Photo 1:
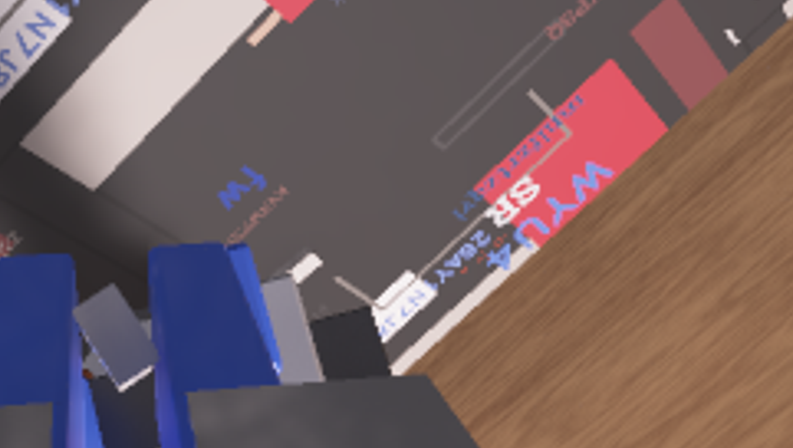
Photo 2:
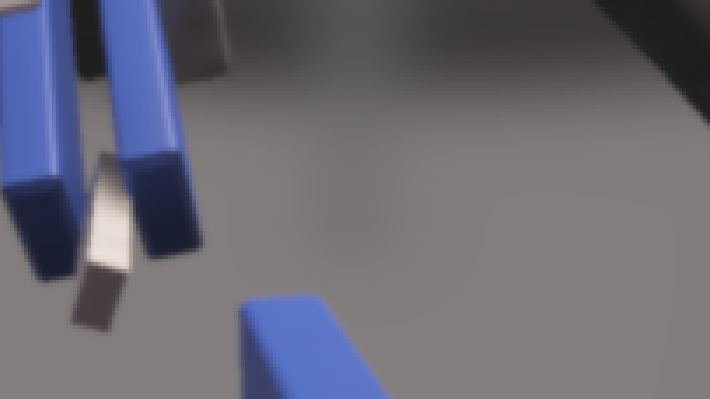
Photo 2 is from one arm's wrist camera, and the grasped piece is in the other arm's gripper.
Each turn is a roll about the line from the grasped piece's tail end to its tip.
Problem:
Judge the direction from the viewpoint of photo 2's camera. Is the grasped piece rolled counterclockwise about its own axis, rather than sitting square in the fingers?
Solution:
no
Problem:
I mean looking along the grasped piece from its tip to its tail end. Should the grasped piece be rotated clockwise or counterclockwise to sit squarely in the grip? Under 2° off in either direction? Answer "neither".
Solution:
counterclockwise
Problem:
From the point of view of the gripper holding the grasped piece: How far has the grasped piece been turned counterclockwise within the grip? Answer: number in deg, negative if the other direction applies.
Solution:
29
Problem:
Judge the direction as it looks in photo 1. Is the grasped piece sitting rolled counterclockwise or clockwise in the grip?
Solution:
counterclockwise
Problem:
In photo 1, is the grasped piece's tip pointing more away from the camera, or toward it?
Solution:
away
